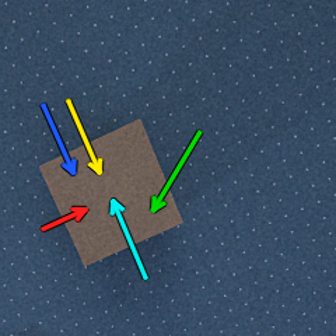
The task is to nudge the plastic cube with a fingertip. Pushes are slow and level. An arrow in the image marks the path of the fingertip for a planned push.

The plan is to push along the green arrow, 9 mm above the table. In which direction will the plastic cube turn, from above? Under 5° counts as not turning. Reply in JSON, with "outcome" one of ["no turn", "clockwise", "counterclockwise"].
{"outcome": "clockwise"}

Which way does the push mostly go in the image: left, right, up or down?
down

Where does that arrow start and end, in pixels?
From (199, 132) to (153, 210)
